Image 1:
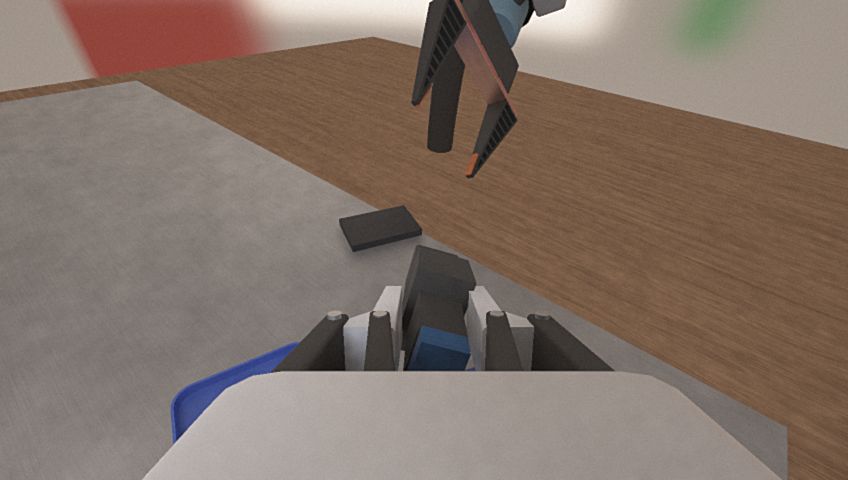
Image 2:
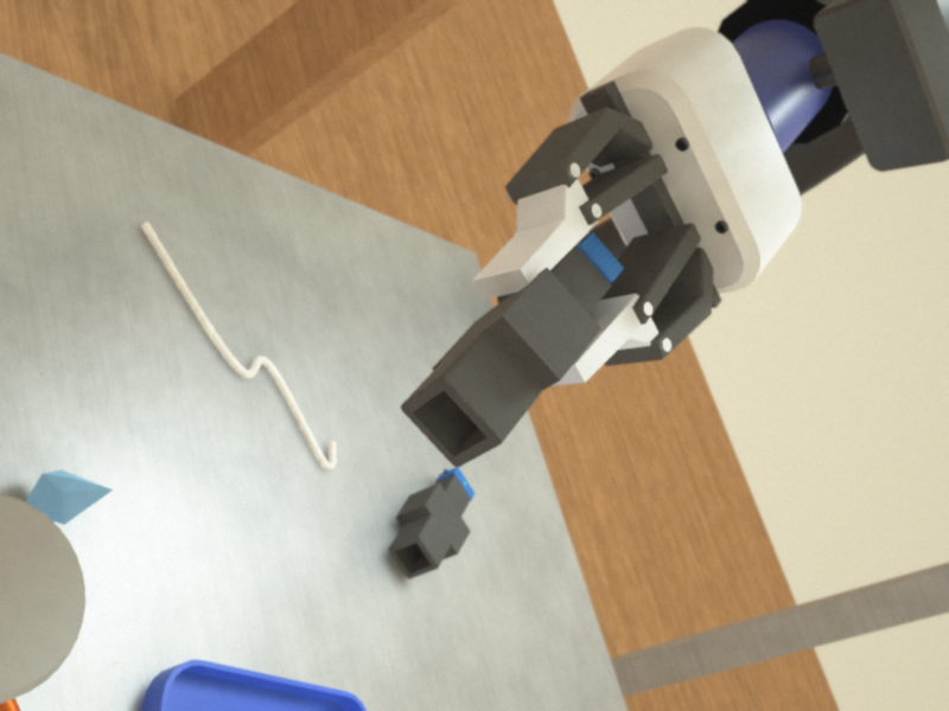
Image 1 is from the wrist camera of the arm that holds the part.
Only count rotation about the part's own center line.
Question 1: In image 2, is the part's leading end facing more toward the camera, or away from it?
toward
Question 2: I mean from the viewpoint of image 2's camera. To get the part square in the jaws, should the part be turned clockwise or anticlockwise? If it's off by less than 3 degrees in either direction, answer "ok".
clockwise
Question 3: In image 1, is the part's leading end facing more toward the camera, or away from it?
away
